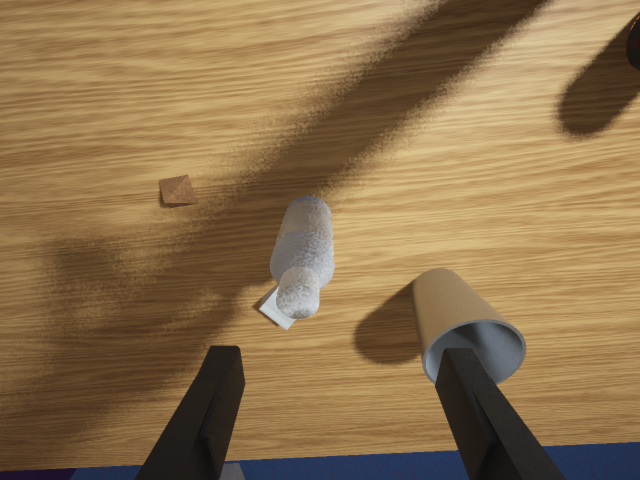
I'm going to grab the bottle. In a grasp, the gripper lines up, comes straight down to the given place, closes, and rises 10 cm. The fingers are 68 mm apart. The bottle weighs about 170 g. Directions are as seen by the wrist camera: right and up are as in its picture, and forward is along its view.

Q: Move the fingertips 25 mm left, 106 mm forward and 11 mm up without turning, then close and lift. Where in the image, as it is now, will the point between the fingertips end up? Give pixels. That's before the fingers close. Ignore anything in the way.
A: (294, 287)

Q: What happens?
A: It's held firmly, and lifts cleanly.

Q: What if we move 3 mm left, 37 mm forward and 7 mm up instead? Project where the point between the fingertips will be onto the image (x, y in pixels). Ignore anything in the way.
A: (329, 318)

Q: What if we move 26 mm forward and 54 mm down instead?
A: (336, 465)
